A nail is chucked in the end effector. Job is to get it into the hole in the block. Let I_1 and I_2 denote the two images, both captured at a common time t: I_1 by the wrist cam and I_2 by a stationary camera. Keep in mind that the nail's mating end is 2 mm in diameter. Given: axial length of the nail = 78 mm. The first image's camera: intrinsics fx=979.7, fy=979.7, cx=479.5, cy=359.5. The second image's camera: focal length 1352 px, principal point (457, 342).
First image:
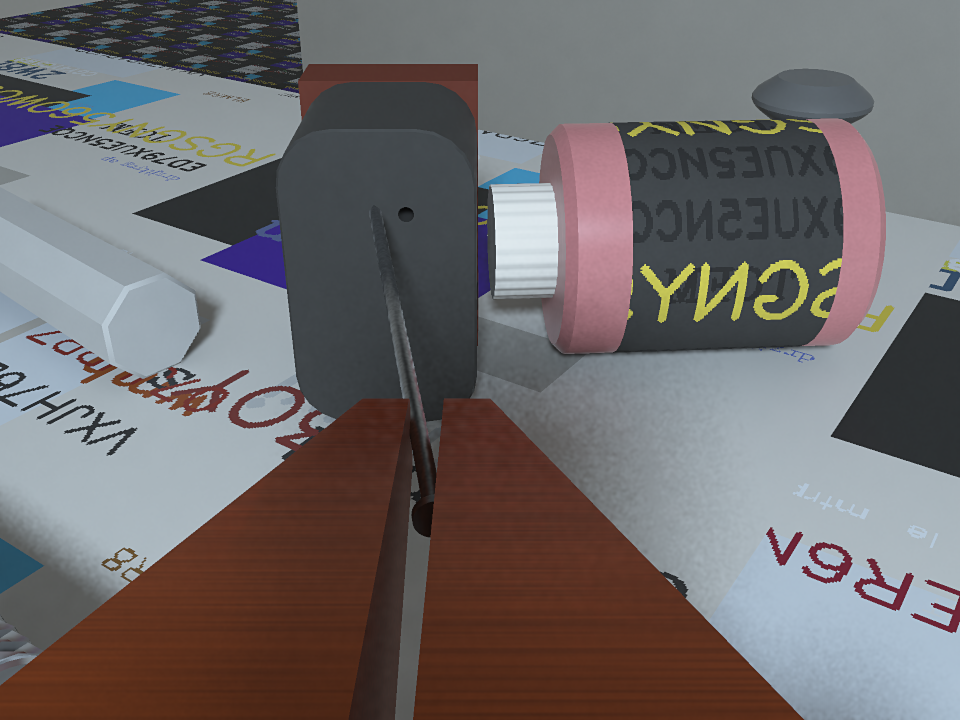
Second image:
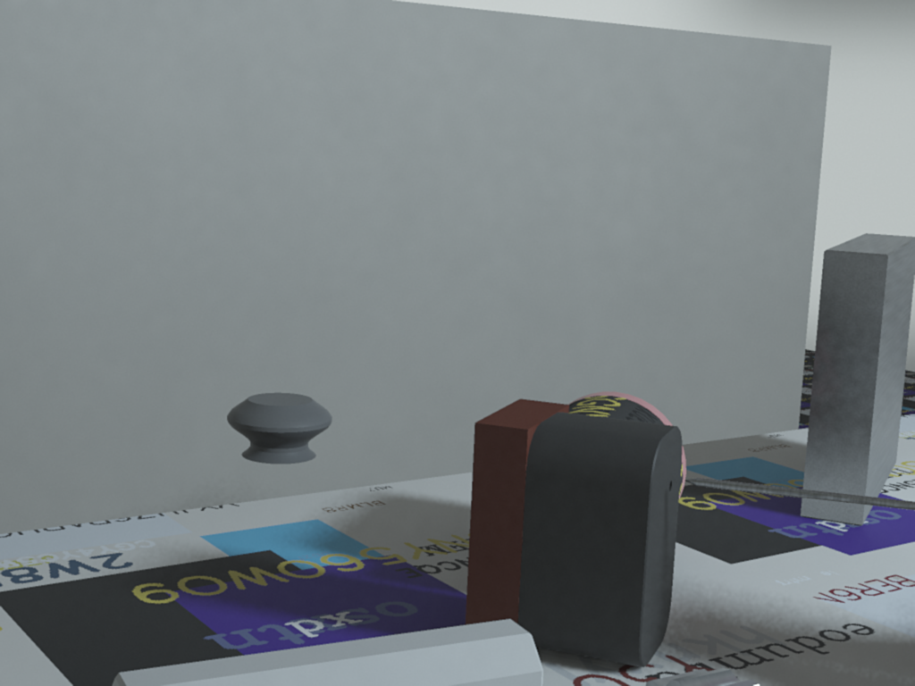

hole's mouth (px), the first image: (406, 214)
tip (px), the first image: (373, 206)
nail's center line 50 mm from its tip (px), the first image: (405, 366)
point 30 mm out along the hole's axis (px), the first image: (391, 294)
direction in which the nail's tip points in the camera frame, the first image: [-0.17, -0.51, 0.85]
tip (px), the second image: (685, 480)
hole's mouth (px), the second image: (670, 486)
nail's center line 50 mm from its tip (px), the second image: (905, 504)
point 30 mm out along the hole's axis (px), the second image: (797, 503)
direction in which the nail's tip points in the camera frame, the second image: [-0.98, -0.09, 0.19]
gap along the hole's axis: 4 mm
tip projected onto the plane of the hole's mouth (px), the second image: (667, 478)
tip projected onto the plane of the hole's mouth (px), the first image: (376, 196)
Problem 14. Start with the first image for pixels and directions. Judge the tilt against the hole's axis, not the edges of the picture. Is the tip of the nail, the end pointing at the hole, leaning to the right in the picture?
No
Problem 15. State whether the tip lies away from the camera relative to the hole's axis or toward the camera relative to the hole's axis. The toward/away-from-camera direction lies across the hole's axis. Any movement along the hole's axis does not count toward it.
toward
